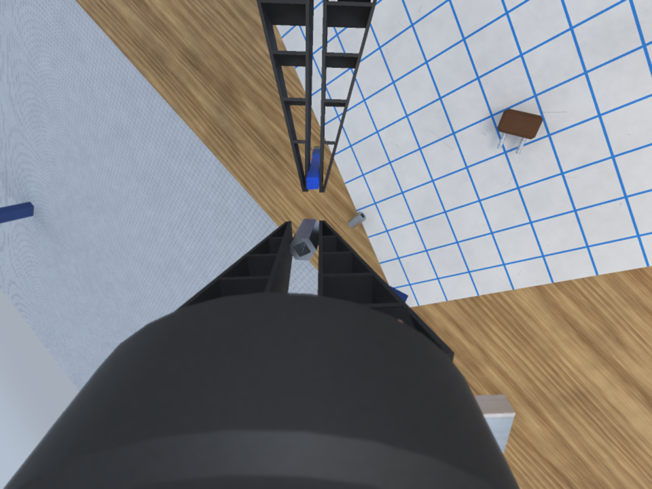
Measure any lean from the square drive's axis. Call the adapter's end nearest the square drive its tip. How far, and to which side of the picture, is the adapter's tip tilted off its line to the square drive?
6° to the right
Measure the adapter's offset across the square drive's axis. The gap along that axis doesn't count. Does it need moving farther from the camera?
No.
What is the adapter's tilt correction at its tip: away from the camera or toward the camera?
The tip needs 4° away from the camera.
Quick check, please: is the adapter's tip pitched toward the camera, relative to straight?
Yes
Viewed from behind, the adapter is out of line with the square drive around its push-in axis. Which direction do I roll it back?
Clockwise
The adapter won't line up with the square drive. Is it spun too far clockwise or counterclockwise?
It's spun 28° too far counterclockwise.
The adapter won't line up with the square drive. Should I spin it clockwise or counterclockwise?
Spin it 28° clockwise.
